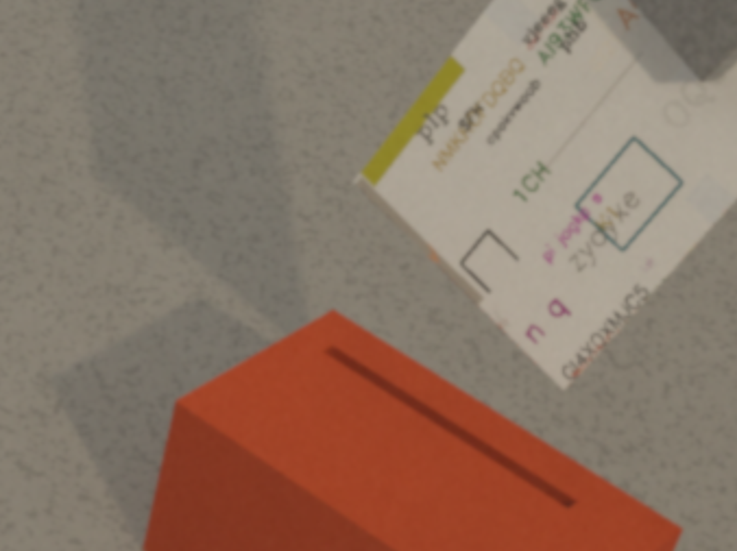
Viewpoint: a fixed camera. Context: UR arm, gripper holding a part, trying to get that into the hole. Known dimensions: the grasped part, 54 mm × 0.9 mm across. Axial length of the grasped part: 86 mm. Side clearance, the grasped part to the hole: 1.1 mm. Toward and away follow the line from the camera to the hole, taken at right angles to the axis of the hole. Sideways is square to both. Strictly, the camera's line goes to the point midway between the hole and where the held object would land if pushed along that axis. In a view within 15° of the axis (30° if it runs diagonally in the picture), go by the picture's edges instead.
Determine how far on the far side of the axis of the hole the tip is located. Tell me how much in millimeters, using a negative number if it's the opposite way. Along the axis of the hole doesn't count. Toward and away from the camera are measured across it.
2.8

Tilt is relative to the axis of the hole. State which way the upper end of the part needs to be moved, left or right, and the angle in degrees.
Left, 20.4 degrees
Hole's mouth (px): (446, 424)
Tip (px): (456, 284)
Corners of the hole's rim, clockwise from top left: (322, 351), (332, 345), (577, 501), (568, 508)
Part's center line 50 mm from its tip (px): (635, 68)
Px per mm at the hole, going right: 5.5
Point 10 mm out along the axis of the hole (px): (459, 381)
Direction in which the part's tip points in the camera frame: [-0.46, 0.68, 0.57]
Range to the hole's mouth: 45.3 cm
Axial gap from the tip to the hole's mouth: 28.3 mm
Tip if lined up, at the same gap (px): (485, 301)
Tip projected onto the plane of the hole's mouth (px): (419, 406)
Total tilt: 21.8°
